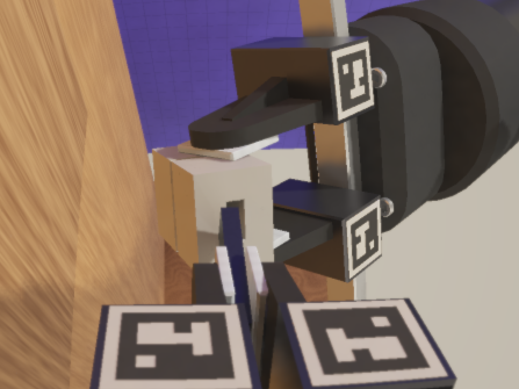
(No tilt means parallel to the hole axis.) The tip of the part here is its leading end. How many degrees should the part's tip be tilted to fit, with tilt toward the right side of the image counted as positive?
-13.8°
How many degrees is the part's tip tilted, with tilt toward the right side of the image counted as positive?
13.8°
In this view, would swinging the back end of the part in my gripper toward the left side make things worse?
Yes
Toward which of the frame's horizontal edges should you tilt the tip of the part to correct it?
Toward the bottom edge
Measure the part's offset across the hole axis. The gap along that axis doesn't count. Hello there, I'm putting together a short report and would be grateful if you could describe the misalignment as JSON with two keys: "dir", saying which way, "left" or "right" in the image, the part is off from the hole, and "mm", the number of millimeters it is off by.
{"dir": "left", "mm": 2.4}
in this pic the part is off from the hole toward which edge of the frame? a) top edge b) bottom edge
a
